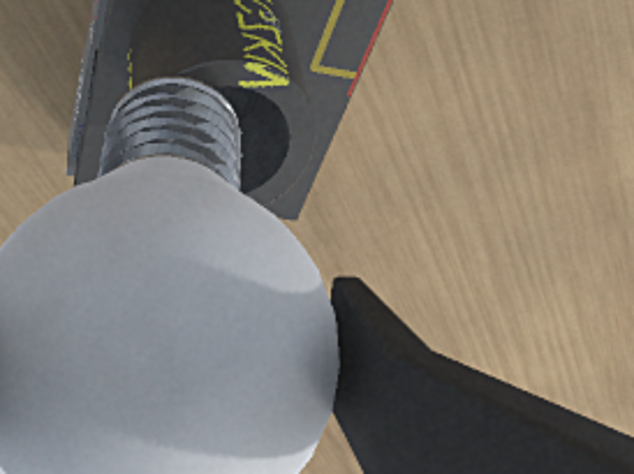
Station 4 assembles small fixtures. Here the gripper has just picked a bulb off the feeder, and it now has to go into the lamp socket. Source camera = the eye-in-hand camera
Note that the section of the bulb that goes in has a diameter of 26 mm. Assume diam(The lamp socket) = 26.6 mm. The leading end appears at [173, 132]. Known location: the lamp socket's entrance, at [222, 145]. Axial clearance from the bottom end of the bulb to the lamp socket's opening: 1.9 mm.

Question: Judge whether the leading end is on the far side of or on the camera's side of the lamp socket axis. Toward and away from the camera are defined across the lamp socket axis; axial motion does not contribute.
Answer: Camera's side

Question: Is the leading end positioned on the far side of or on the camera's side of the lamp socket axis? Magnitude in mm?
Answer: Camera's side, 5.8 mm

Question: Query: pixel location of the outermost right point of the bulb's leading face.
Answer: [235, 127]

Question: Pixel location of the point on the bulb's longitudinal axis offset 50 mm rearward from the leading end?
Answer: [154, 317]

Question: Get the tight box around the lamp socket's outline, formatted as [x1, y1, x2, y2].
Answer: [155, 86, 289, 198]

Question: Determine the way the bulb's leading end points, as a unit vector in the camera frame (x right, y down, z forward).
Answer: [0.11, -0.73, 0.67]

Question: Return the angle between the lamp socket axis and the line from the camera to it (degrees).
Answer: 35 degrees

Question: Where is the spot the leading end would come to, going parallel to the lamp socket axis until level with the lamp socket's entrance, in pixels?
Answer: [173, 126]

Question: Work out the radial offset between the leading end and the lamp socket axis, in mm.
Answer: 10.7 mm
